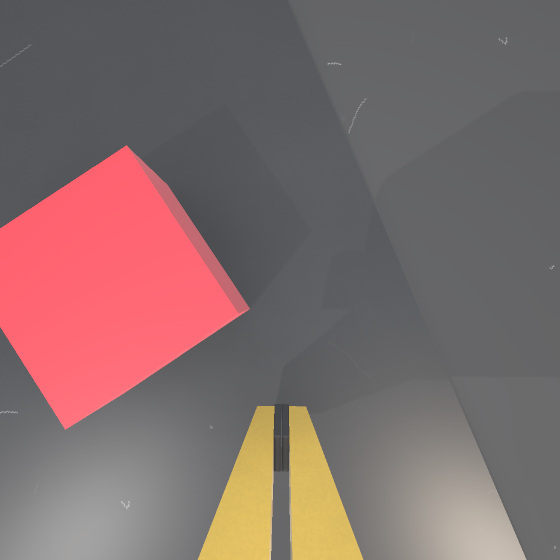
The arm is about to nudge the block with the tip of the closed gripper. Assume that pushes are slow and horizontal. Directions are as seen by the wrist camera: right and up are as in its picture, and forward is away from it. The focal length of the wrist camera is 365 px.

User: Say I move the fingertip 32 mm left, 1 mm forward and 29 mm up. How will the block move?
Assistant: It slides along with almost no turn.

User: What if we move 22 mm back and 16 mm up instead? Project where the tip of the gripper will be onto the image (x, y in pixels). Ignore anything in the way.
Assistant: (281, 391)
